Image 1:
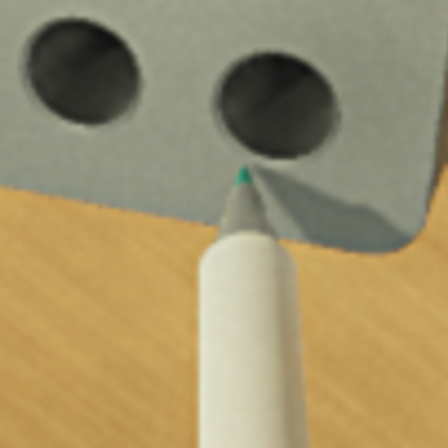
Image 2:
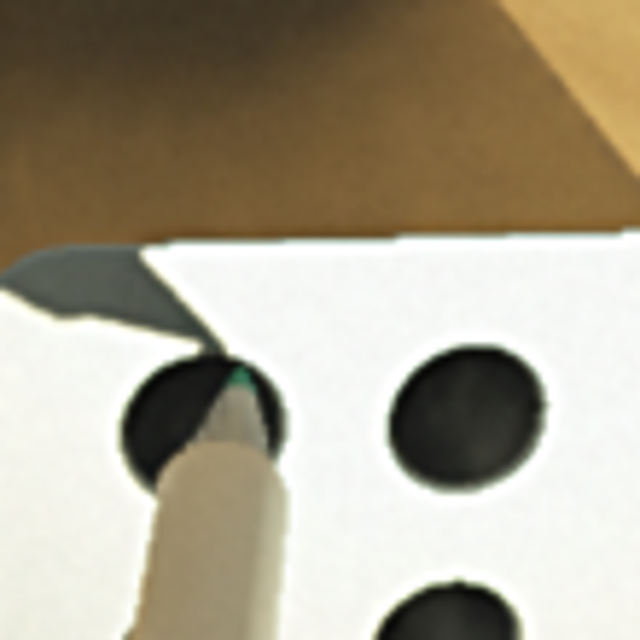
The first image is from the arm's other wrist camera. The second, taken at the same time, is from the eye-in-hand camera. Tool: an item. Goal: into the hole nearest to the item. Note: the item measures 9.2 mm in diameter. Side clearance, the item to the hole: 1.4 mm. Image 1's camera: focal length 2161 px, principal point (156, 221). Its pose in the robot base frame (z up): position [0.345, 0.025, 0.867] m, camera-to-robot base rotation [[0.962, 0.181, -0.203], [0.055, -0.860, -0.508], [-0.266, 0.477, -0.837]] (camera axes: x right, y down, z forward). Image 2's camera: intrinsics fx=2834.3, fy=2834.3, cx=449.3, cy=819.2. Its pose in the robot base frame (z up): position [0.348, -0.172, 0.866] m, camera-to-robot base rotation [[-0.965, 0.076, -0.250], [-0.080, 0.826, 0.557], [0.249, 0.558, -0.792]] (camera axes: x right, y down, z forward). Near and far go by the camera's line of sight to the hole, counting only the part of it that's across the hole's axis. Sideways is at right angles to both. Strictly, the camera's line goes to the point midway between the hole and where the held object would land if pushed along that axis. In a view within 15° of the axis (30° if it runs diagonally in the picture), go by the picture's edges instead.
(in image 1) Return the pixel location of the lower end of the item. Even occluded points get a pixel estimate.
(244, 169)
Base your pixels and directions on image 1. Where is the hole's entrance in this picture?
(275, 110)
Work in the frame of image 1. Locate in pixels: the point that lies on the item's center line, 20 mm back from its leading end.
(247, 273)
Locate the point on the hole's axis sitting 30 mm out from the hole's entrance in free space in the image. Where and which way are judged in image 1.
(201, 256)
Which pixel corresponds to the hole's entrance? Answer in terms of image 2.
(204, 431)
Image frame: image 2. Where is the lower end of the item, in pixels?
(242, 372)
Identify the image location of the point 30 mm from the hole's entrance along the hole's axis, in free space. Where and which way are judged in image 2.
(285, 633)
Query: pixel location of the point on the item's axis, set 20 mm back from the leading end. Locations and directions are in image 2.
(224, 500)
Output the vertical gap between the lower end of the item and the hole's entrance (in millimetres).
3
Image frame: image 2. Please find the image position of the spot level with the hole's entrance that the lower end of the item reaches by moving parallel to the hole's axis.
(235, 357)
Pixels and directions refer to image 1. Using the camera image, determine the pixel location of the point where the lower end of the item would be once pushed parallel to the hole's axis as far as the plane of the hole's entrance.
(249, 158)
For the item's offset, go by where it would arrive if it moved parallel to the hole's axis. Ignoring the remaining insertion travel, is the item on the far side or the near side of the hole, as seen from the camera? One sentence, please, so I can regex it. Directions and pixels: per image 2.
It is on the near side.
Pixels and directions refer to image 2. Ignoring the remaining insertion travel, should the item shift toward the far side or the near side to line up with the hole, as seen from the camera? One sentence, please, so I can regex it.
It should shift toward the far side.
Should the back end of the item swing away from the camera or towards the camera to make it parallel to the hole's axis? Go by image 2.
Away
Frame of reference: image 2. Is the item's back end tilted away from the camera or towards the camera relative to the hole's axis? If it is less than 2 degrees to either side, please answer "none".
Towards
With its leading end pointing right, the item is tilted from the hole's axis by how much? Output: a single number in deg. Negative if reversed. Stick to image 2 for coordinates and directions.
13
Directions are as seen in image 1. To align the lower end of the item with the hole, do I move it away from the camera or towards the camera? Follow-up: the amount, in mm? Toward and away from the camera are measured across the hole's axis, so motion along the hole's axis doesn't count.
6 mm towards
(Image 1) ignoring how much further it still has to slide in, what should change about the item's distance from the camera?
make it closer
